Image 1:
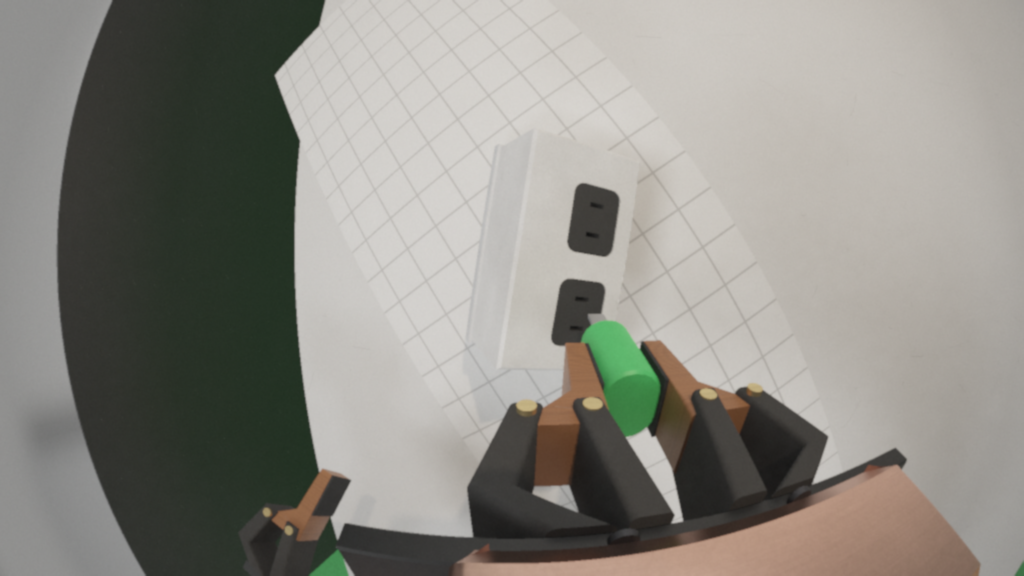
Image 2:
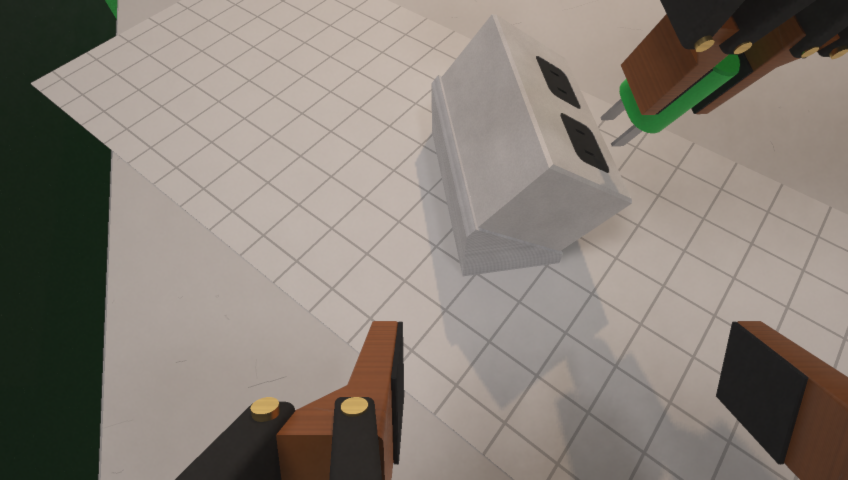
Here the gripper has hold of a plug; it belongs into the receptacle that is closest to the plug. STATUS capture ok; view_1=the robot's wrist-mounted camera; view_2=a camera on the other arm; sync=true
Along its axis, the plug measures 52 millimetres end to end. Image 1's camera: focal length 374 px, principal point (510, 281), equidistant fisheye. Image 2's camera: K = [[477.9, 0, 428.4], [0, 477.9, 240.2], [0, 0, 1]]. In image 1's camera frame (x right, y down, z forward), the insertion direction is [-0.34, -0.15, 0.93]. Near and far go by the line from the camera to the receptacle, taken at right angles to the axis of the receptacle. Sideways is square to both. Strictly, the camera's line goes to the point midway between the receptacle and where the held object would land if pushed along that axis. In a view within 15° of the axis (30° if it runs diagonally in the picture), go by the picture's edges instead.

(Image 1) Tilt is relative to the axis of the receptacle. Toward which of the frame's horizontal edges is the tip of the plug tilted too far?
Toward the top edge
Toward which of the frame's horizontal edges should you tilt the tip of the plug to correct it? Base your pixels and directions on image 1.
Toward the bottom edge
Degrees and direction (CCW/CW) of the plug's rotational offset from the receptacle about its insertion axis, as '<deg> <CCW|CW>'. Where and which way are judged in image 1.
11.0 CCW
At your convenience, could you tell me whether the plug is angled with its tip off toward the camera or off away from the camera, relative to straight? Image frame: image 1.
Away
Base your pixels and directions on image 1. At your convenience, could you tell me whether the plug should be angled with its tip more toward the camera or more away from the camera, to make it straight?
Toward
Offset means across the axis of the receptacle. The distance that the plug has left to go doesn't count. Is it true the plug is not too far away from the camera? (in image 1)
No
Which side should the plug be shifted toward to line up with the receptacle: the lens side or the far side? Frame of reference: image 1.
the lens side
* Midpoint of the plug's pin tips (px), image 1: (594, 329)
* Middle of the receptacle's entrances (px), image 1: (579, 314)
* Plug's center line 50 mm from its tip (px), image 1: (628, 404)
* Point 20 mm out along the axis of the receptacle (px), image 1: (605, 325)
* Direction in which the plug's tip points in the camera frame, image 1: [0.00, -0.31, 0.95]
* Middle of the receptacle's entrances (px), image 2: (585, 142)
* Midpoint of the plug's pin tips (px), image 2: (611, 132)
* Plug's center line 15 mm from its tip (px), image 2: (636, 110)
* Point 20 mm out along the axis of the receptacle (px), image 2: (622, 111)
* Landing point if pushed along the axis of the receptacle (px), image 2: (589, 149)
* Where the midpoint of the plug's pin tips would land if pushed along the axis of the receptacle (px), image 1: (579, 322)
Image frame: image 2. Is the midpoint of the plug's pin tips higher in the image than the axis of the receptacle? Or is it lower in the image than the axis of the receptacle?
Lower
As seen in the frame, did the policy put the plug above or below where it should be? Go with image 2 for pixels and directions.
Below
